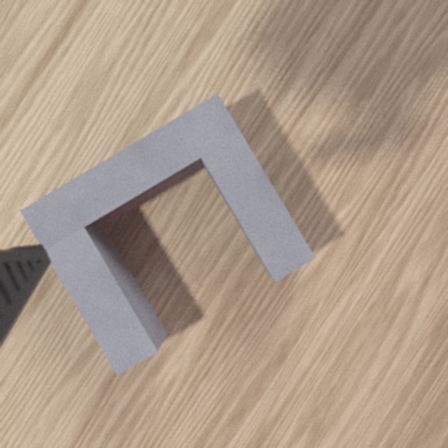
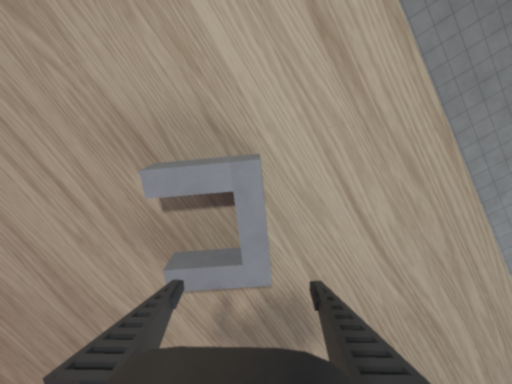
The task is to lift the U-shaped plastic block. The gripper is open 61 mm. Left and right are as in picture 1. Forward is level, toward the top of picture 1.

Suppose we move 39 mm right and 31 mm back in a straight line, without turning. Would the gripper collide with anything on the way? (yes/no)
no
